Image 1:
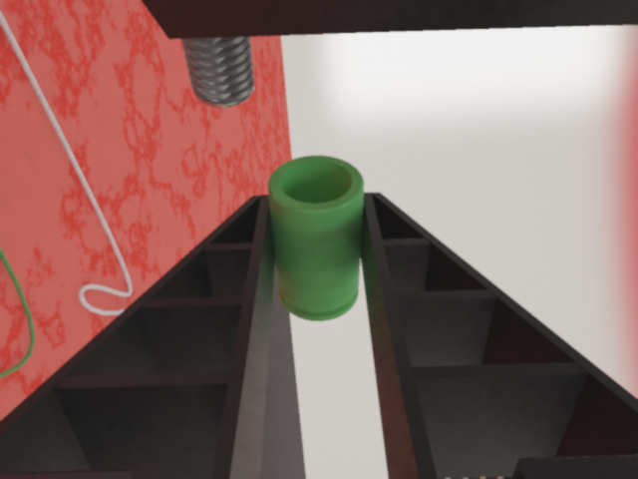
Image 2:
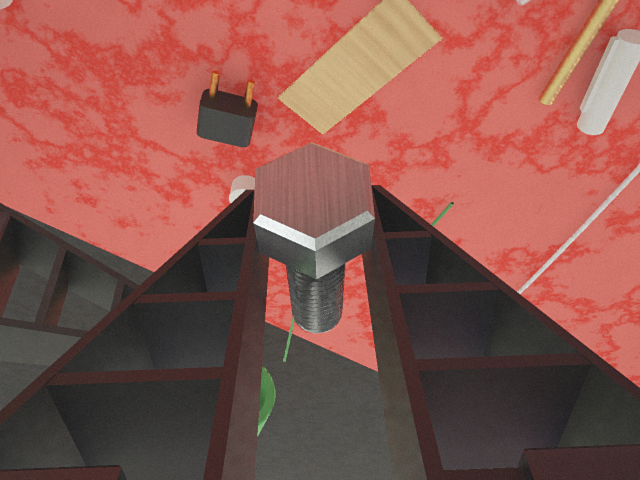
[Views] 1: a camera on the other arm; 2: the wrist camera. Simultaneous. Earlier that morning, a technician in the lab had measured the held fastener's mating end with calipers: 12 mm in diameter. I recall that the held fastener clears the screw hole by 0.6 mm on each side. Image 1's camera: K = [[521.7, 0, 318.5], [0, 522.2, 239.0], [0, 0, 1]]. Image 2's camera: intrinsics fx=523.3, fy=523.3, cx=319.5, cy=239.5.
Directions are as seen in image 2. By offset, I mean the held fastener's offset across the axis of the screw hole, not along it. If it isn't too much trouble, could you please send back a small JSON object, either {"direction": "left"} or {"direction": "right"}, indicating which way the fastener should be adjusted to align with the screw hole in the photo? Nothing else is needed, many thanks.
{"direction": "left"}
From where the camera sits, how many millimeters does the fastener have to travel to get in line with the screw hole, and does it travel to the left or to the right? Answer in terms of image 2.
9.3 mm, to the left
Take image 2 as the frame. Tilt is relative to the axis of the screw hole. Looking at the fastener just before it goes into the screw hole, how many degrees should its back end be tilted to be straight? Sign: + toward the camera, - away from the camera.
-7°
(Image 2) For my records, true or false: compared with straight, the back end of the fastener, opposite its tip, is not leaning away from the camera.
True
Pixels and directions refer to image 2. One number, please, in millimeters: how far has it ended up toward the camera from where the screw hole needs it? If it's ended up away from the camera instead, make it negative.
-21.5 mm
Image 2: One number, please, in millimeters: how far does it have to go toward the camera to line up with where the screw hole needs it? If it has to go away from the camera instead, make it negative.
+21.5 mm
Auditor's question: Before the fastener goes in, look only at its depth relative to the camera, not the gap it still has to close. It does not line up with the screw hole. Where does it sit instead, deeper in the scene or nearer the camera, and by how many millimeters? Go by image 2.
Deeper in the scene, 21.5 mm
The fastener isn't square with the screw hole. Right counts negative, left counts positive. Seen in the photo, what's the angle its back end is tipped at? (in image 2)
12°
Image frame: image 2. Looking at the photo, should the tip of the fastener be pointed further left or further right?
It should be pointed further left.
